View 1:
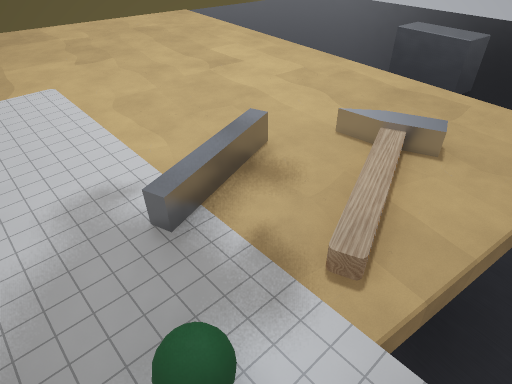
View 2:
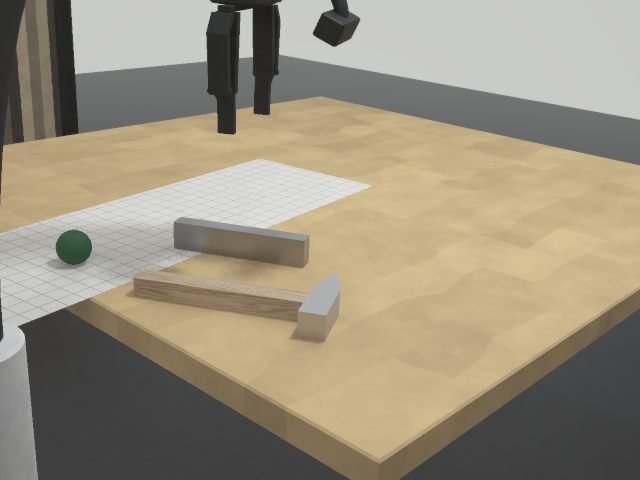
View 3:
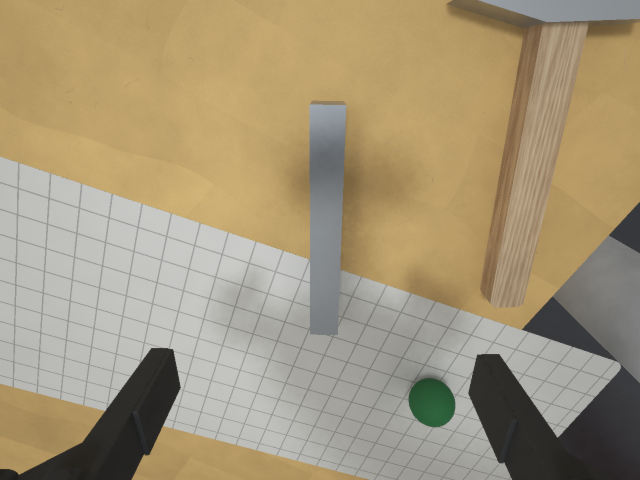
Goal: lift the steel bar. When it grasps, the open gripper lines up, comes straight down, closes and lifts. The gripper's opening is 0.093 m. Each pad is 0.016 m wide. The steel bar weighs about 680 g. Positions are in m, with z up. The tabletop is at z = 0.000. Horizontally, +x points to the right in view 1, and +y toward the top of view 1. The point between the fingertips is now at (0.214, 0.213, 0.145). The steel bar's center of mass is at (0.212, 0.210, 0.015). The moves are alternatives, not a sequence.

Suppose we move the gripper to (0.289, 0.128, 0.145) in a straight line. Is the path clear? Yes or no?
Yes

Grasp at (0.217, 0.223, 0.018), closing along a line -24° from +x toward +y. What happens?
It's held firmly, and lifts cleanly.

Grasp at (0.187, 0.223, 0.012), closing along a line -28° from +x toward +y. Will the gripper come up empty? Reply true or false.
false

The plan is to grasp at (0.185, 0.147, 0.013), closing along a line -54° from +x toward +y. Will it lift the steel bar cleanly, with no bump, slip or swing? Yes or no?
No

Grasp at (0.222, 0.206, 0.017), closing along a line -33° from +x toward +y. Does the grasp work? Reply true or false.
true

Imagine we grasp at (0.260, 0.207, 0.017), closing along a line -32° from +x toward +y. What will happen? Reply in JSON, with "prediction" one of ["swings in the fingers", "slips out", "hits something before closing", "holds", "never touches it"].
{"prediction": "hits something before closing"}

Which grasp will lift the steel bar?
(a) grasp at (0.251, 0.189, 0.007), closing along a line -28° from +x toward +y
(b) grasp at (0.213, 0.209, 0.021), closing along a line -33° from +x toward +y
(b)

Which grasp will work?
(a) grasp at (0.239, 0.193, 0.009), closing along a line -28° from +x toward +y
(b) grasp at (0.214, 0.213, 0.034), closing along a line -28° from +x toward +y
(a)
